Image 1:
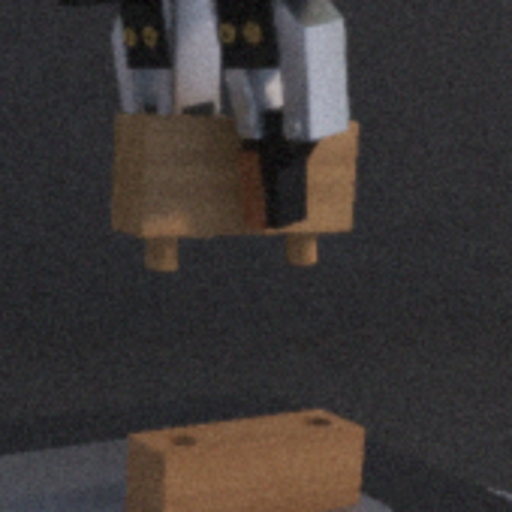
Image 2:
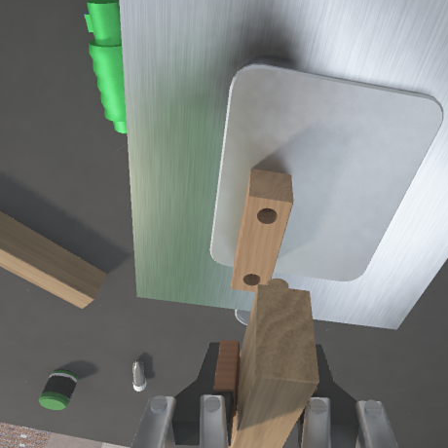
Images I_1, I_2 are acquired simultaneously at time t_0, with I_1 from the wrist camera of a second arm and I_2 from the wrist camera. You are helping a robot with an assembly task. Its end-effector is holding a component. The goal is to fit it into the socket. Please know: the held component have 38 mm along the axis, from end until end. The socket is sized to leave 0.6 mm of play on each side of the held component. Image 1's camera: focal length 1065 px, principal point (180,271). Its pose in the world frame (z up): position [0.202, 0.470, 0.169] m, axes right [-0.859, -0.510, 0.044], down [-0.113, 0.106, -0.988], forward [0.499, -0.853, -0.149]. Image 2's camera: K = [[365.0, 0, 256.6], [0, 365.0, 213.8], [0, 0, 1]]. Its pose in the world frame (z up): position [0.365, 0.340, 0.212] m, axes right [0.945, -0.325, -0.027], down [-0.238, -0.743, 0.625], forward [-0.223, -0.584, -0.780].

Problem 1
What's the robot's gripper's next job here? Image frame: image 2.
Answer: Shift the component 3.4 mm left and 5.8 mm away from the camera. Then guide it straight in.
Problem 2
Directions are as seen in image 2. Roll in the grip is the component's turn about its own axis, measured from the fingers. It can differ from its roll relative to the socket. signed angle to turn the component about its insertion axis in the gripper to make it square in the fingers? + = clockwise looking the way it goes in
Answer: -10°
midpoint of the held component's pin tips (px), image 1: (233,265)
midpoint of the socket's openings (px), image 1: (249,430)
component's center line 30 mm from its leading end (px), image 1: (239,148)
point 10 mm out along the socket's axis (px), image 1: (251,393)
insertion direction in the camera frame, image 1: [-0.04, 0.99, 0.15]
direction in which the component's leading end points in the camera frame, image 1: [-0.04, 0.99, 0.15]
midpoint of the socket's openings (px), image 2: (259,250)
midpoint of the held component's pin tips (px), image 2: (265,321)
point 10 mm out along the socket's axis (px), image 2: (258,265)
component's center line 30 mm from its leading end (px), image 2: (264,404)
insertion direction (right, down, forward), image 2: [0.03, -0.63, 0.78]
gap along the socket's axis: 44.0 mm
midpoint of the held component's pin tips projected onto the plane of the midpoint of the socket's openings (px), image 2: (266,241)
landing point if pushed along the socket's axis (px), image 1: (224,430)
